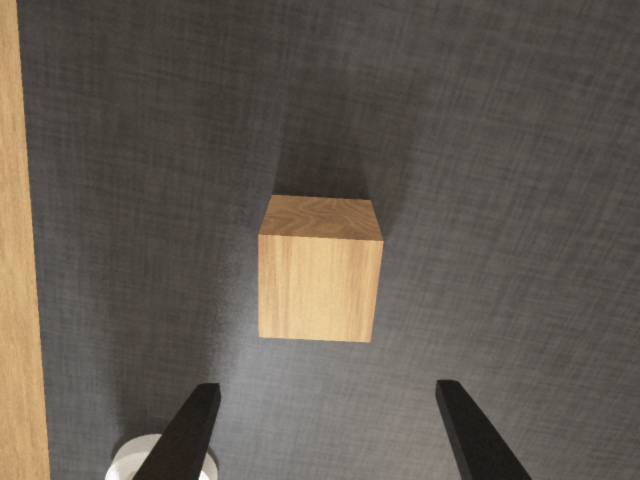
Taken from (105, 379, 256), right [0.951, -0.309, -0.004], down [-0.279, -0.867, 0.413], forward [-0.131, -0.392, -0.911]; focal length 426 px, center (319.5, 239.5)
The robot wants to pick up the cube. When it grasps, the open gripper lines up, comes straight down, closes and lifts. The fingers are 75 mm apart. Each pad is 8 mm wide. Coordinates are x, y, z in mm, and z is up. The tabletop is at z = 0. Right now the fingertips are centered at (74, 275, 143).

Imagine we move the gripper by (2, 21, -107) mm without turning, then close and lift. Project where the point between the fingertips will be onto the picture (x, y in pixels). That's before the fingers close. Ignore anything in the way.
(317, 219)

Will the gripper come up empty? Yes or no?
No
